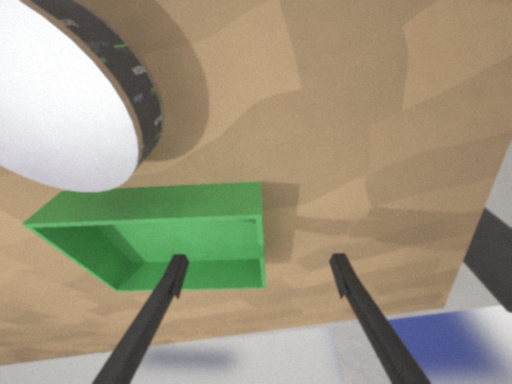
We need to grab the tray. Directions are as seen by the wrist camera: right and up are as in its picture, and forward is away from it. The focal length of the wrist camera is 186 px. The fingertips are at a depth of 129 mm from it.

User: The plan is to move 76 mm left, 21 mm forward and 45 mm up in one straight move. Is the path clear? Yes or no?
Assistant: No
